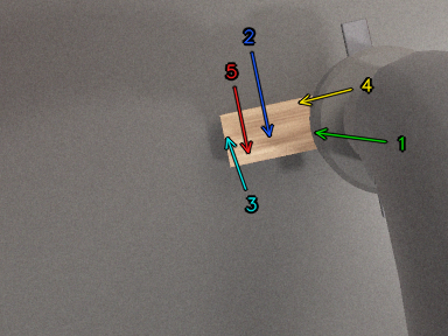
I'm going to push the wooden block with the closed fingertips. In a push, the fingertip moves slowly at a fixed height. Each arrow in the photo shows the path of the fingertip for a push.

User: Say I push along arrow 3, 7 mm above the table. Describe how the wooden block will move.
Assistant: It slides, and turns clockwise by about 30° (seen from above).
